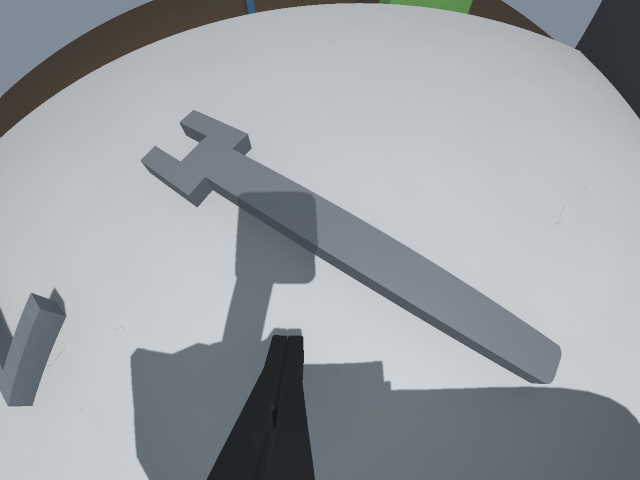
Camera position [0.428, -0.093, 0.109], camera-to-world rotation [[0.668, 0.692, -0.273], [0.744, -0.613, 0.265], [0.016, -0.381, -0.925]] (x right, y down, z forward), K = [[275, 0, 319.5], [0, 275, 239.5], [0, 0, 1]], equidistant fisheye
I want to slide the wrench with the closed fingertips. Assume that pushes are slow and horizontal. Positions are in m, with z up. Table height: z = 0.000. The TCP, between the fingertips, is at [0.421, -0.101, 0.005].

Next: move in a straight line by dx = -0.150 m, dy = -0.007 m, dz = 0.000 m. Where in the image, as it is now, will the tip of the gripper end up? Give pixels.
[130, 144]

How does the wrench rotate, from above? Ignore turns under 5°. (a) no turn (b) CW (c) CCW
a
